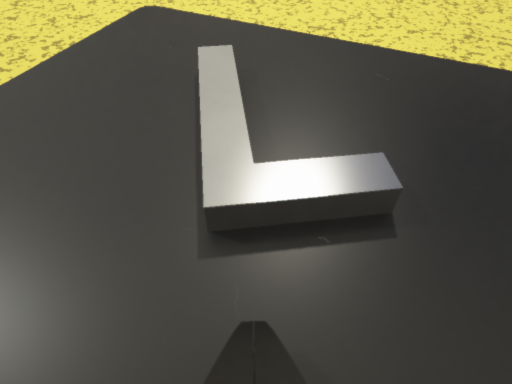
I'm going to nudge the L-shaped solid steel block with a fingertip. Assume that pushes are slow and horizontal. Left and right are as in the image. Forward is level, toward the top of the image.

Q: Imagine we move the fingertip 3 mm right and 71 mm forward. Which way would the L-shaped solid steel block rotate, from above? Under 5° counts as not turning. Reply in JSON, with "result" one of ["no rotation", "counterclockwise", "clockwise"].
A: {"result": "no rotation"}
